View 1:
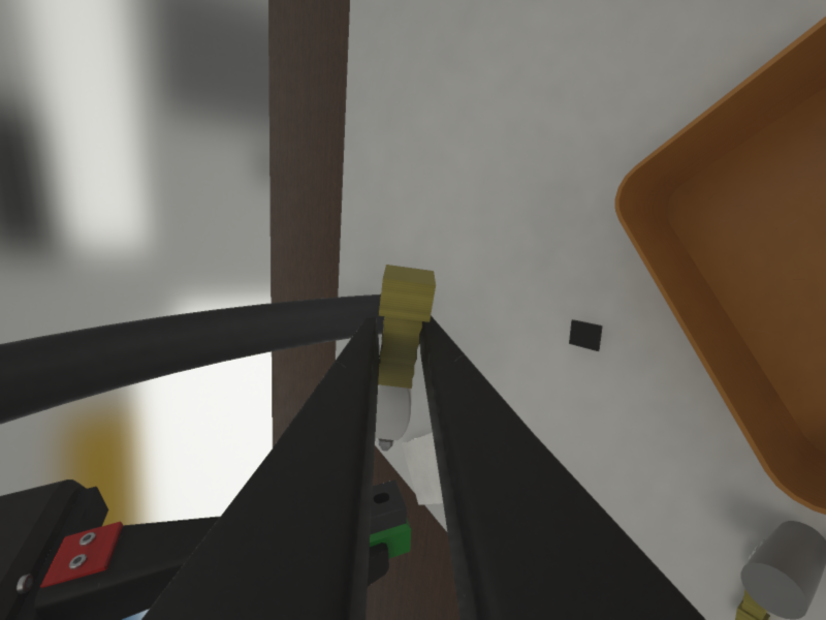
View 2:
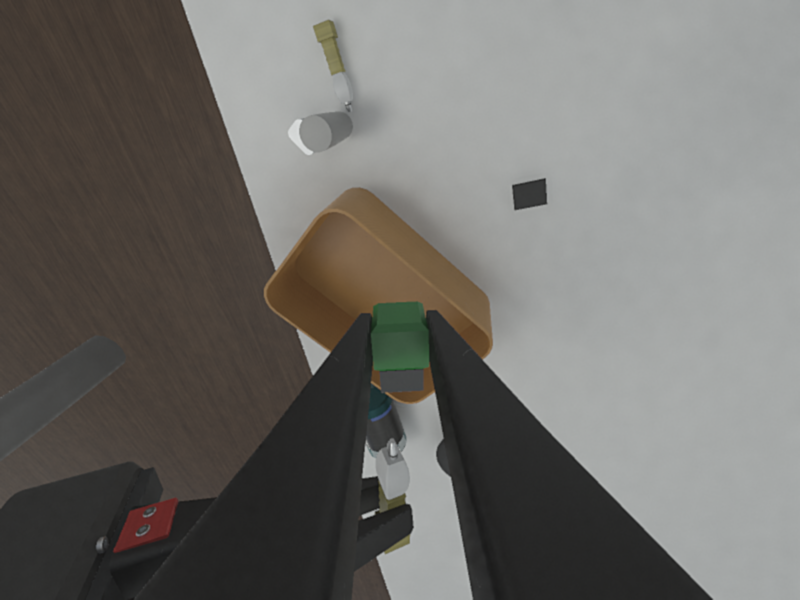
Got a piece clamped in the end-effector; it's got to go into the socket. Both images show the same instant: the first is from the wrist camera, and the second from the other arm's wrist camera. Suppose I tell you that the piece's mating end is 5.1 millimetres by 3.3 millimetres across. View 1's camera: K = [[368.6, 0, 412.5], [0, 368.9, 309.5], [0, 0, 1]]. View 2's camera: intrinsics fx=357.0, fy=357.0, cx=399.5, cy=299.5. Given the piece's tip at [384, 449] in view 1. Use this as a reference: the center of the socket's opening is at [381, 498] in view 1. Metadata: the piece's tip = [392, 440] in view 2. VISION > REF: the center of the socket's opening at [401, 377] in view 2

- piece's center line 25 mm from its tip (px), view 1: [393, 385]
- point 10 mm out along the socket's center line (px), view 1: [381, 477]
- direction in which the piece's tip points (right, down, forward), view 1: [-0.14, 0.90, 0.40]
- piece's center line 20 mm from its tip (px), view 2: [392, 476]
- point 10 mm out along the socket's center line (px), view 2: [402, 401]
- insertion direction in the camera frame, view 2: [-0.04, -0.91, -0.41]
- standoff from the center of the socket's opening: 27.0 mm
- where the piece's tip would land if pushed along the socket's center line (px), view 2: [388, 379]
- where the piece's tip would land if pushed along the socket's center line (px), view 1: [383, 508]
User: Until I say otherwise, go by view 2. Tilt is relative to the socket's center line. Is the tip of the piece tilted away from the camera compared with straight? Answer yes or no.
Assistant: no
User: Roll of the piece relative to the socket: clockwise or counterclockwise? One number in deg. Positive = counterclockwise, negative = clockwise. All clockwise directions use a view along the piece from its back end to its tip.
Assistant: -21
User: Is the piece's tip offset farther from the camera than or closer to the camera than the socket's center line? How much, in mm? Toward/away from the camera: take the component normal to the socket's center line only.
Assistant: 0.3 mm closer
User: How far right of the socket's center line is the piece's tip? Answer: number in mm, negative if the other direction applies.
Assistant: -4.3
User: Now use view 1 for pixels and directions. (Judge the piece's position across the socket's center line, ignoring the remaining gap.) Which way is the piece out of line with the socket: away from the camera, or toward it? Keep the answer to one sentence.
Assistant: It is out of line toward the camera.
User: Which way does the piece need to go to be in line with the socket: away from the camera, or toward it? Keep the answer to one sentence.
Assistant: It needs to go away from the camera.
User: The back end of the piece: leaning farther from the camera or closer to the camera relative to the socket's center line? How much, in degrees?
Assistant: 1° closer
